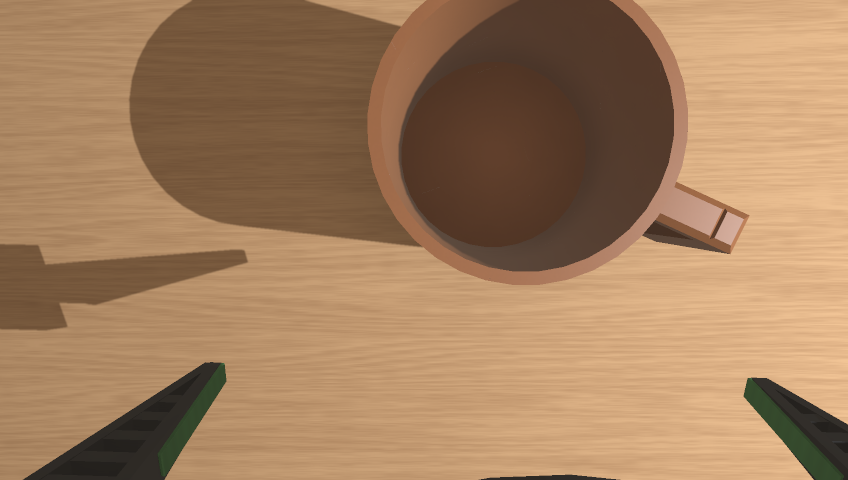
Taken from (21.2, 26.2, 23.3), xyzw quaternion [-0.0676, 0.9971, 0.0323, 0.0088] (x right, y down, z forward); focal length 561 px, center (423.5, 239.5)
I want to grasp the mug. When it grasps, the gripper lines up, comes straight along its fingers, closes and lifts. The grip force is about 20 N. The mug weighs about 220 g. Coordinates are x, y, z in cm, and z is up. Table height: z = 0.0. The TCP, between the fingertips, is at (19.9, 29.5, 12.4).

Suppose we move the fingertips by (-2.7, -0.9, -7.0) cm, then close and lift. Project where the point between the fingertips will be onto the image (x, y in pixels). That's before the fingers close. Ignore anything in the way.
(552, 296)

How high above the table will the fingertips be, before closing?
5.5 cm

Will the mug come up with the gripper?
No

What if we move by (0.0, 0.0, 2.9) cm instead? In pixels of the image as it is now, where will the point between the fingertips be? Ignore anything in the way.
(499, 442)

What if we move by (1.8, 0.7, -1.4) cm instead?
(392, 377)
